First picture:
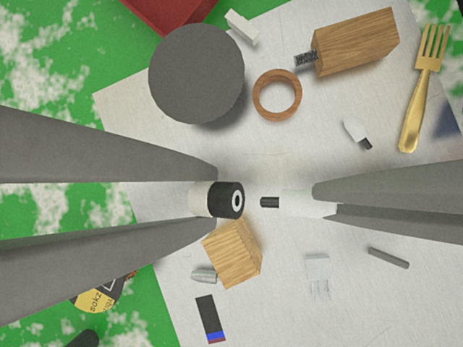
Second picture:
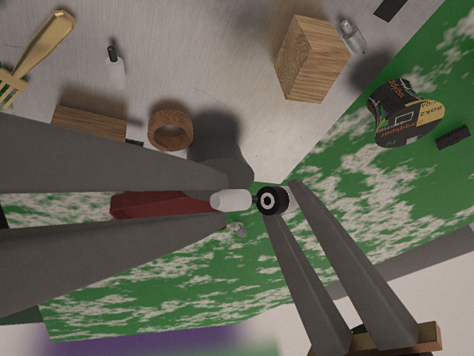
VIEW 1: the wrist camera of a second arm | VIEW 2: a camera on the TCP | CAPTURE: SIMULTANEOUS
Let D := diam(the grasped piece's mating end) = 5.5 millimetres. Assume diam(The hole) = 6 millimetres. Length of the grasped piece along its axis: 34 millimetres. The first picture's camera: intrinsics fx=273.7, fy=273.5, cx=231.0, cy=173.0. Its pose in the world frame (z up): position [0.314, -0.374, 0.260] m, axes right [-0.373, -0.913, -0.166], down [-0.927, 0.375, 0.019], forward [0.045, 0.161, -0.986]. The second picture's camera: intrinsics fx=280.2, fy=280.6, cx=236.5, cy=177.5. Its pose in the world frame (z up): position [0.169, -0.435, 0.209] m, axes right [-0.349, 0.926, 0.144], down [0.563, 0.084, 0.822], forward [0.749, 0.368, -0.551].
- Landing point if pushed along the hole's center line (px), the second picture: (266, 198)
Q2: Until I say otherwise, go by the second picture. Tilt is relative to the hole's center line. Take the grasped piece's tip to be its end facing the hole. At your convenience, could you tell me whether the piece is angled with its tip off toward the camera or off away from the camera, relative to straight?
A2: Toward
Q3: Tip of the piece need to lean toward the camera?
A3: No
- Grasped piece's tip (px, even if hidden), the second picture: (255, 199)
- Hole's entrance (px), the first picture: (237, 200)
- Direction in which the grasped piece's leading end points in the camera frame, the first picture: [-0.89, 0.02, 0.45]
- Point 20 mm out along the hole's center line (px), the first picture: (275, 203)
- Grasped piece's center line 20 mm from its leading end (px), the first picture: (302, 203)
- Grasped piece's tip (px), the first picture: (260, 202)
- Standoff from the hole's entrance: 12.0 mm
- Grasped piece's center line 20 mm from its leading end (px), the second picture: (233, 200)
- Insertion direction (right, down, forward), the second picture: [0.64, 0.02, 0.77]
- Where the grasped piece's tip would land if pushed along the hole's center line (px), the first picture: (238, 200)
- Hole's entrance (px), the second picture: (267, 200)
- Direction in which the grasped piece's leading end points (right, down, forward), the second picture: [0.67, 0.02, 0.74]
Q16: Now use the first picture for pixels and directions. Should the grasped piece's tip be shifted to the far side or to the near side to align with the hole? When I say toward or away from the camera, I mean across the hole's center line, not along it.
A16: Near side
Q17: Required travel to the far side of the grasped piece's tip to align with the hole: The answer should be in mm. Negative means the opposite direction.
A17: -1.8
